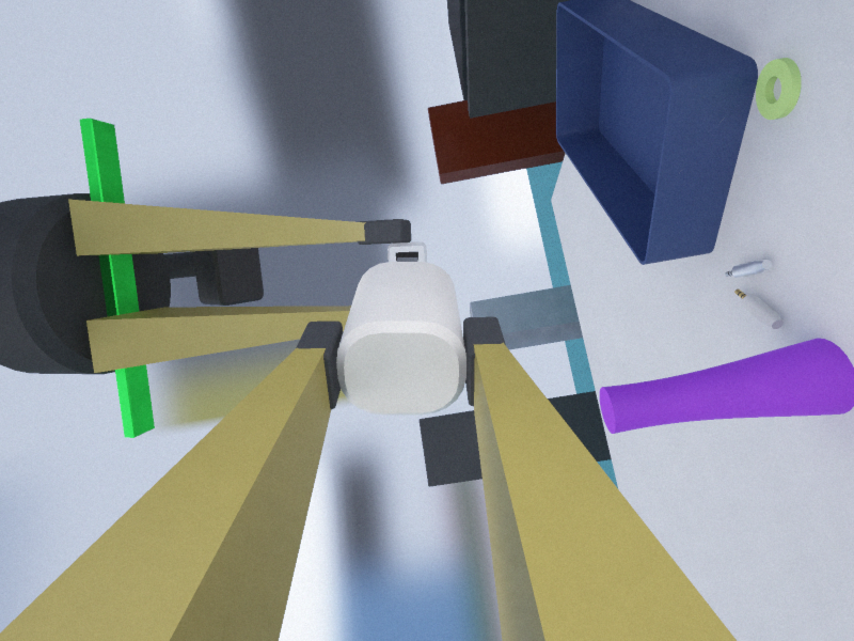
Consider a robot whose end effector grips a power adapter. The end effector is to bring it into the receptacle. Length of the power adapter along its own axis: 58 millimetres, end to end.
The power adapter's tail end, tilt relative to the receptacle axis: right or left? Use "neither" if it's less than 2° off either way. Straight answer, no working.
neither
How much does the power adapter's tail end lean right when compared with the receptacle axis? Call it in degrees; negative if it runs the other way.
-1.0
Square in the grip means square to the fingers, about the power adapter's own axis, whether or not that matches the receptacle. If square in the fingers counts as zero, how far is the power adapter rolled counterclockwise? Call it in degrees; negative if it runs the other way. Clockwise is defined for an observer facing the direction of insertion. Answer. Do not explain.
-1.6
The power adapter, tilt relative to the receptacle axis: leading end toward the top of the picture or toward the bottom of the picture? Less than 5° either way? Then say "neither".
Up
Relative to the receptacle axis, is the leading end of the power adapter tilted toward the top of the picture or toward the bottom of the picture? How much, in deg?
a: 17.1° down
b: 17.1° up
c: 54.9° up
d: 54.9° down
b
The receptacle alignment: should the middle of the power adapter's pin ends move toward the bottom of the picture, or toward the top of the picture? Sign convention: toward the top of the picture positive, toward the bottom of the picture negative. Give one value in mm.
0.5
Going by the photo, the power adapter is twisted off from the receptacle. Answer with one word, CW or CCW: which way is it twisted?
CW
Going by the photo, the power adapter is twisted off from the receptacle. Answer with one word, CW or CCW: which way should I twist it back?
CCW
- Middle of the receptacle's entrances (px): (408, 275)
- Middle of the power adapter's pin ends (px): (408, 278)
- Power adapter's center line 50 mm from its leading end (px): (403, 355)
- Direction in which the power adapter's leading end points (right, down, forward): [-0.01, -0.43, 0.90]
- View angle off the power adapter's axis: 20.5°
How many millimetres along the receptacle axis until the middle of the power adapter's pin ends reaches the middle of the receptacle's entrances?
Hard to tell when looking along the axis: probably 4 to 22 mm. A look from the side would help.
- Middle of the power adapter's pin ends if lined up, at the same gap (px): (407, 276)
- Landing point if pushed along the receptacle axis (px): (408, 276)
